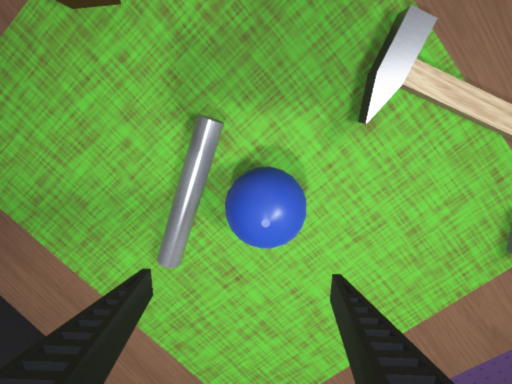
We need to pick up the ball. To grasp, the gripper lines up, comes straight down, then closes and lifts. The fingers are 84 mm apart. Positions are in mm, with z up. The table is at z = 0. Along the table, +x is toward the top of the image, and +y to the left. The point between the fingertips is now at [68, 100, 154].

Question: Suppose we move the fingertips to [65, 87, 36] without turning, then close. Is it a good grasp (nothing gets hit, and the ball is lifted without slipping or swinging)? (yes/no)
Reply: yes

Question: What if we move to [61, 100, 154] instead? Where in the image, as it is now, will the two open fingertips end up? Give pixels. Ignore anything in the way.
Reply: [153, 294] and [329, 299]

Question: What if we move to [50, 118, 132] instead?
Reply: [137, 286] and [286, 291]
